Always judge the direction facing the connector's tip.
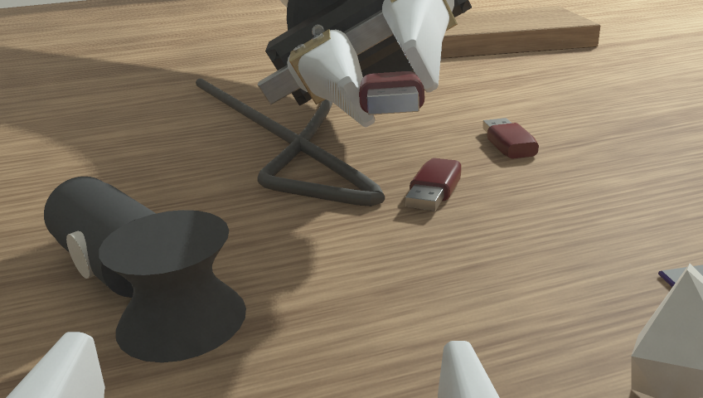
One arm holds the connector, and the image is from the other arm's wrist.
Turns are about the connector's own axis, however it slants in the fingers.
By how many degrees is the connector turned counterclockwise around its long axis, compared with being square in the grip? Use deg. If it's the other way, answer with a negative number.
-25
